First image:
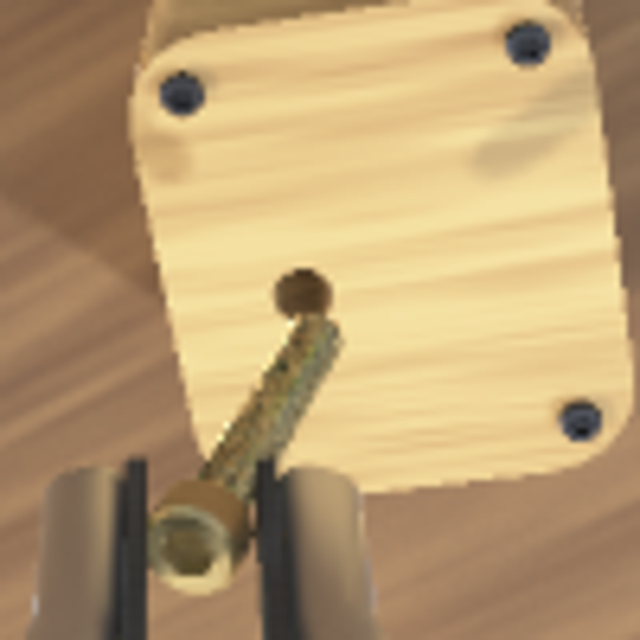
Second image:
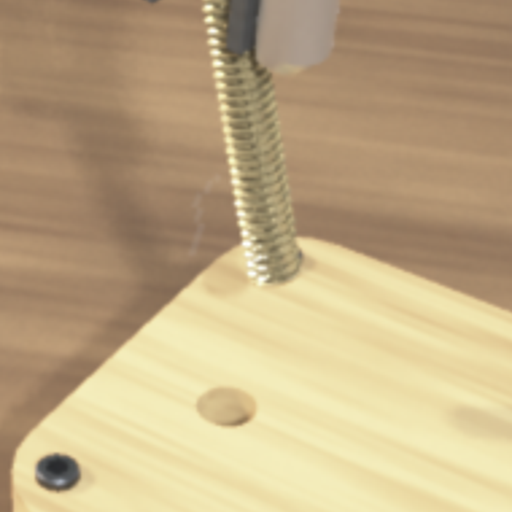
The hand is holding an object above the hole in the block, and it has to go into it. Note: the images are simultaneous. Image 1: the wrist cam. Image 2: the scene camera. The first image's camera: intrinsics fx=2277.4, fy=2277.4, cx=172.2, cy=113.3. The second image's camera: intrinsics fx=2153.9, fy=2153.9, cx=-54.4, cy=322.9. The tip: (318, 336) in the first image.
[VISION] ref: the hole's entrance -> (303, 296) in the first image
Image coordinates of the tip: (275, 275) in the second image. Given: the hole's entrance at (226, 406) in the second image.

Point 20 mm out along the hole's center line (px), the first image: (298, 407)
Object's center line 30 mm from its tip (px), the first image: (208, 519)
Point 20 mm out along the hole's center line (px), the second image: (236, 235)
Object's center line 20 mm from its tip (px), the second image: (242, 70)
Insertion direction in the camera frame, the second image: [0.04, 0.78, 0.63]
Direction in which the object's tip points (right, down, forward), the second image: [0.21, 0.87, 0.45]
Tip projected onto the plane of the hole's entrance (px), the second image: (266, 395)
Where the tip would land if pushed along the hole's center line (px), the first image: (320, 261)
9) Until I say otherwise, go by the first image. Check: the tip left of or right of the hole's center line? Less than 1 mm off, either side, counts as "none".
Right
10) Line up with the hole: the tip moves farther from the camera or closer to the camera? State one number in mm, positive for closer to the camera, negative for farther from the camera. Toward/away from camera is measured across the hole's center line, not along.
-3.8
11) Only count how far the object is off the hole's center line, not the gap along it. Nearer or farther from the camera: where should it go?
farther
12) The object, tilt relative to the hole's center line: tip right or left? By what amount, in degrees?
Right, 15.3°
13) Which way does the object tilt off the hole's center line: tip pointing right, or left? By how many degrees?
Right, 15.3°
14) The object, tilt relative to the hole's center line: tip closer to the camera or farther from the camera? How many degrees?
0.0°
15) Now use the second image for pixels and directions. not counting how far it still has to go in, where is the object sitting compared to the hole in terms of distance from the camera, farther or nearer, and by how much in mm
farther, 1.9 mm
